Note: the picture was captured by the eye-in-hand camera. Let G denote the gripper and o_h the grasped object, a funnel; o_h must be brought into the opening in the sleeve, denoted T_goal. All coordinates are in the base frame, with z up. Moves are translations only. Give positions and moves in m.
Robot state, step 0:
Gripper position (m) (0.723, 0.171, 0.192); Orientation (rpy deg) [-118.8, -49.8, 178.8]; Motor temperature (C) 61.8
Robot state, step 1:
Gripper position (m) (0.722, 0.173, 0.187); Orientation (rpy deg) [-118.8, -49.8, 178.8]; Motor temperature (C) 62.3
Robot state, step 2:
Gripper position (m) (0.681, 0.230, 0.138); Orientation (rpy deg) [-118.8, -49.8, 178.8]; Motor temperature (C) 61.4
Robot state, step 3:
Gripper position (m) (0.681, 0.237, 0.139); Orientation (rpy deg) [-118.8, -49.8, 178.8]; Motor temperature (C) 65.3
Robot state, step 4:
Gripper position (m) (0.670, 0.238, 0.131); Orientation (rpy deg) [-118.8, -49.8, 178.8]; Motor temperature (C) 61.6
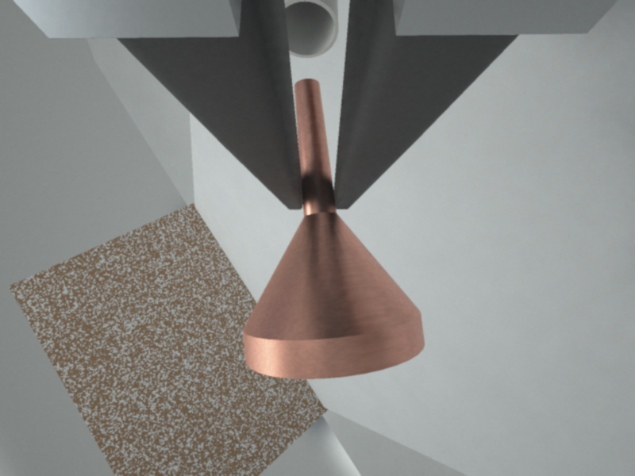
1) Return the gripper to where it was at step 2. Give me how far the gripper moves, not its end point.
(0.011, -0.008, 0.007)
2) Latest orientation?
[-118.8, -49.8, 178.8]
